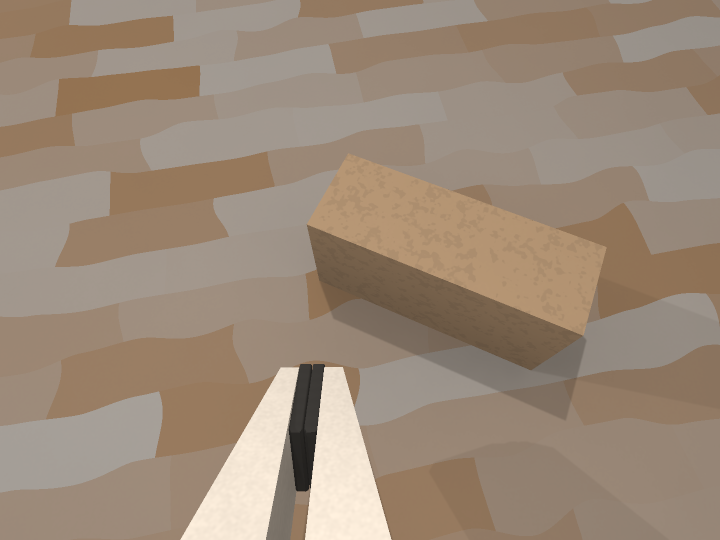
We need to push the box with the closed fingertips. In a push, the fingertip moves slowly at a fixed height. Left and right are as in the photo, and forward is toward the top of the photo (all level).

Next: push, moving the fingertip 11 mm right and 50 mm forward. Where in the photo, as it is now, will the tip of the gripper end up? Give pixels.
(366, 190)

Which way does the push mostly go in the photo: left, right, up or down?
up

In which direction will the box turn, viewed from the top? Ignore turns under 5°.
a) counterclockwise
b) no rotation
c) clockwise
c

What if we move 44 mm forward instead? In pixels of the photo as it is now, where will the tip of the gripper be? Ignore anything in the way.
(322, 212)

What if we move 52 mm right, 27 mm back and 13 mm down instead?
(568, 534)

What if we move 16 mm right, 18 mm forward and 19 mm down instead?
(385, 335)

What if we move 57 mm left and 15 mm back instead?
(16, 471)
